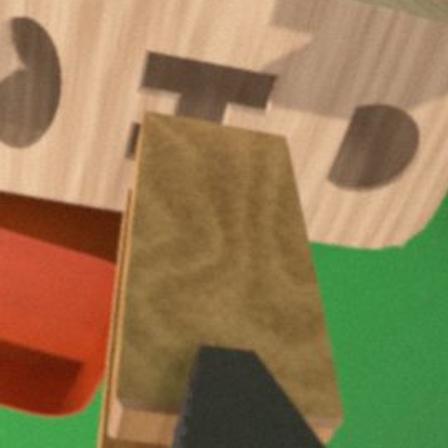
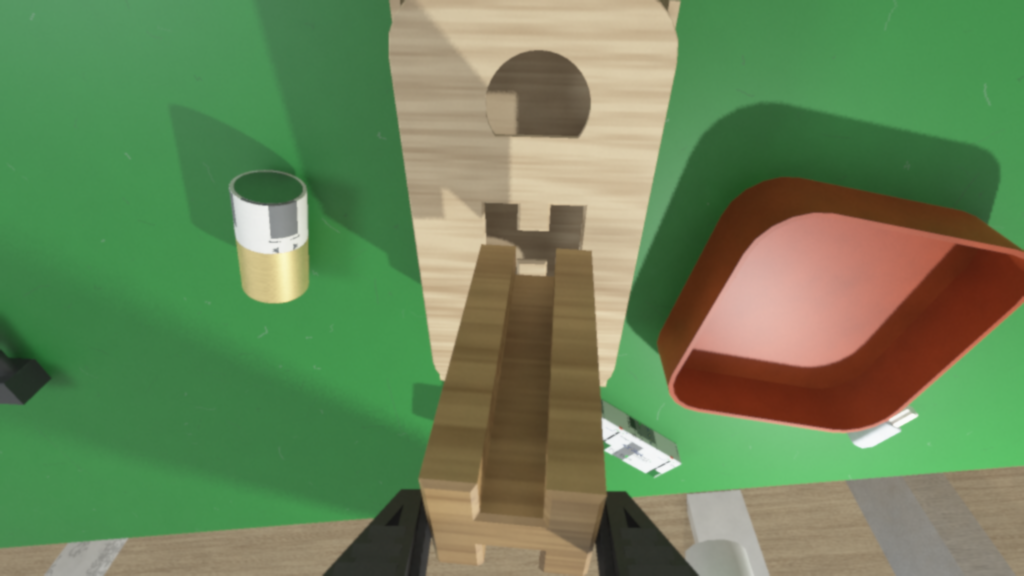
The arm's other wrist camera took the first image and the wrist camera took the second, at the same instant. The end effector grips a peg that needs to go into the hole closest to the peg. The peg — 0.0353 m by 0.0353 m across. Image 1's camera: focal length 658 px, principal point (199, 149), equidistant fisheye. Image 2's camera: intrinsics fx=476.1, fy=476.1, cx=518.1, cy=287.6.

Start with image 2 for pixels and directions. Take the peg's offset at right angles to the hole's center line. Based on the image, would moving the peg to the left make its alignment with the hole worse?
No
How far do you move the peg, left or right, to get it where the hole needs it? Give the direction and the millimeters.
1 mm left
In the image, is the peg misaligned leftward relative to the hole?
No
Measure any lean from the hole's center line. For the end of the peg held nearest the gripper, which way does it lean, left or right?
left
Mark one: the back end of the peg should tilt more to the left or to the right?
right
